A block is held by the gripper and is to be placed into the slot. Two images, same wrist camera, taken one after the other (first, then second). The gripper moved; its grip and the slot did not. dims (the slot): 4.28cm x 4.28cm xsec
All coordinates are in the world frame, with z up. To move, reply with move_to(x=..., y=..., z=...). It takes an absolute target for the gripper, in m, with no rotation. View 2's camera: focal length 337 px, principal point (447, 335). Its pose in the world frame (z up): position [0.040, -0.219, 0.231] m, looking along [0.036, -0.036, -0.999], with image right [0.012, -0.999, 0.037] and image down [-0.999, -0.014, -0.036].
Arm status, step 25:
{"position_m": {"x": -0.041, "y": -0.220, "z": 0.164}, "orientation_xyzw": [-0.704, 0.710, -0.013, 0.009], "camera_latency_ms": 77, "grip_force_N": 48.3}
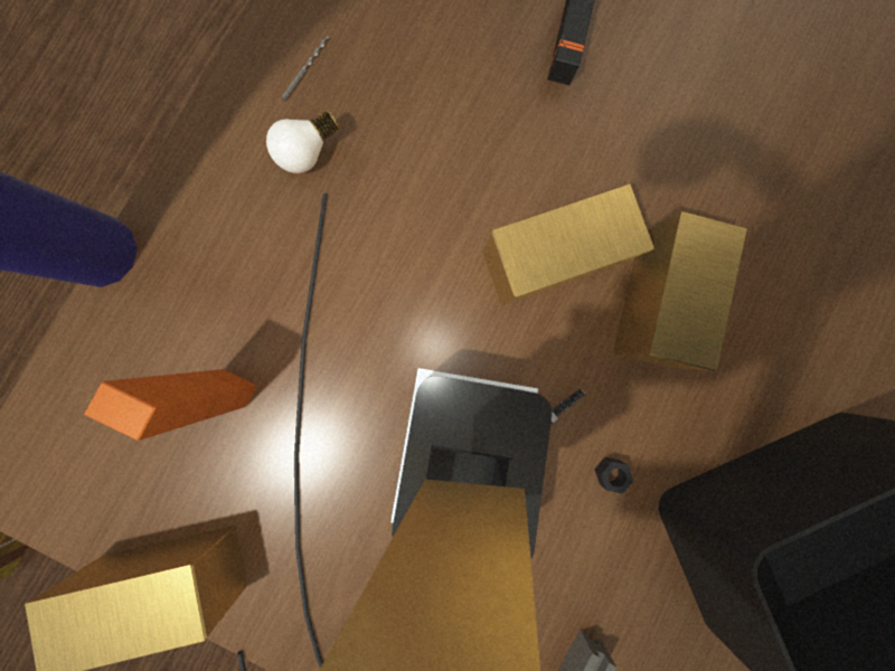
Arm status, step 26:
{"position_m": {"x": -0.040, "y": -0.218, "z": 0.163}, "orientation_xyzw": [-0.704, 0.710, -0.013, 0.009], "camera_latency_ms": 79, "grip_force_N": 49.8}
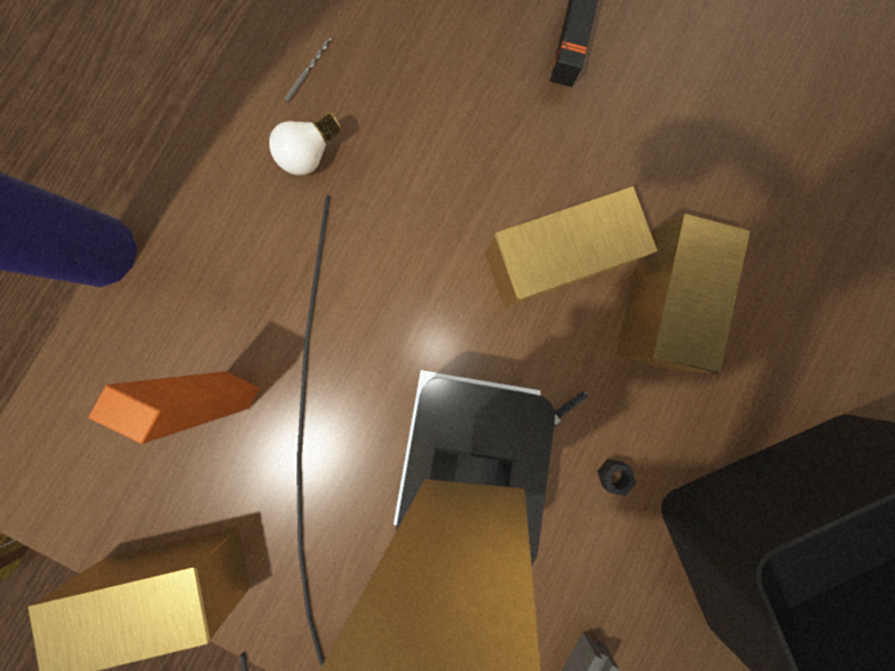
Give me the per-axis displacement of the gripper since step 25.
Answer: {"x": 0.001, "y": 0.002, "z": -0.001}
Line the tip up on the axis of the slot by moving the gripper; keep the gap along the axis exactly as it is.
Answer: move_to(x=-0.043, y=-0.222, z=0.163)
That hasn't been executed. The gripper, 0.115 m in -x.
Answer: move_to(x=-0.155, y=-0.218, z=0.163)
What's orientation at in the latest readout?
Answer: [-0.704, 0.710, -0.013, 0.009]
